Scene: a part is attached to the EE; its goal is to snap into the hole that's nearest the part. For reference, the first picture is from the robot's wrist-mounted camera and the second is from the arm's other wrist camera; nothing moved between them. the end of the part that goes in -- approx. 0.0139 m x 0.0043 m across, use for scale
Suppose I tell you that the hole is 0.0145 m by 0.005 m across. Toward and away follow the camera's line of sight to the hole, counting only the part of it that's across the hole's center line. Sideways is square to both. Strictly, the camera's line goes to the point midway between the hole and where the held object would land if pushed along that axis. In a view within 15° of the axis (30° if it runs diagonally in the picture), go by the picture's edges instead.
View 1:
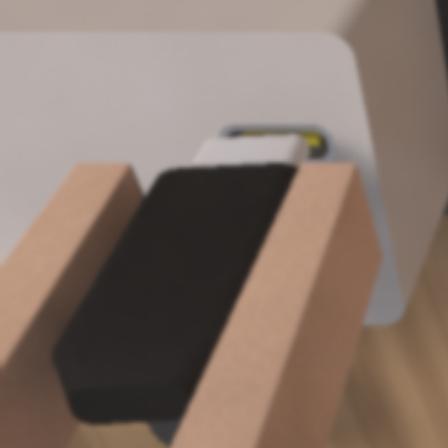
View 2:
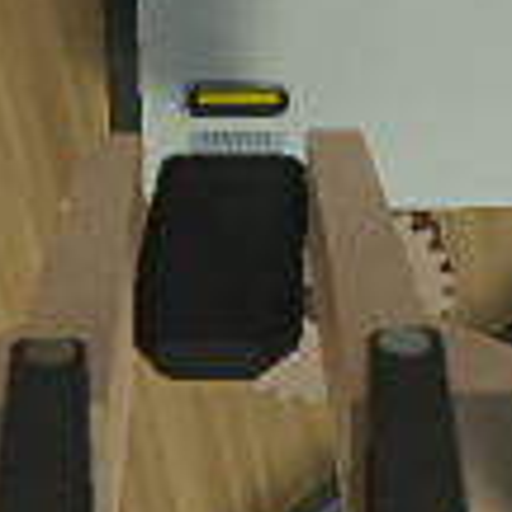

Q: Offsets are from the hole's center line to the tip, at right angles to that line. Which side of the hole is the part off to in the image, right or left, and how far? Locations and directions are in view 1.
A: Left, 2 mm
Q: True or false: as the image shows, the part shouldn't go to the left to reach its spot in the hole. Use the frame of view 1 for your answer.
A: True
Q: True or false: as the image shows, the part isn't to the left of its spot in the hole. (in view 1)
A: False
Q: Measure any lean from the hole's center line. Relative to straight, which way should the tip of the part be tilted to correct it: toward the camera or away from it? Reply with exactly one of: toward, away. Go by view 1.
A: toward
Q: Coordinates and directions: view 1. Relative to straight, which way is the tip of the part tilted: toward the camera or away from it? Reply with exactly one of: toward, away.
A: away
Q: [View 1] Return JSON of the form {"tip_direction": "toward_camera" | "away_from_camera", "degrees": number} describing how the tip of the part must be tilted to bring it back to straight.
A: {"tip_direction": "toward_camera", "degrees": 3}
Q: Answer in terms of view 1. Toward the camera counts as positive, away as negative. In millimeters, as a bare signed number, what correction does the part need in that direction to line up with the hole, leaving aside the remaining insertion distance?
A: -3
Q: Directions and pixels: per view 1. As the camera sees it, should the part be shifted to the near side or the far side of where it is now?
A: the far side
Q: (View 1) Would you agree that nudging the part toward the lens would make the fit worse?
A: Yes
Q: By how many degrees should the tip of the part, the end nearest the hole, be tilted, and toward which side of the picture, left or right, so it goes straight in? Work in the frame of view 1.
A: 4° to the right
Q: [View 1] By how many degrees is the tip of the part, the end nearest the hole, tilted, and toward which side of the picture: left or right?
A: 4° to the left
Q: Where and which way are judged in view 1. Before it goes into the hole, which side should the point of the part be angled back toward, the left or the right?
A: It should be angled back toward the right.
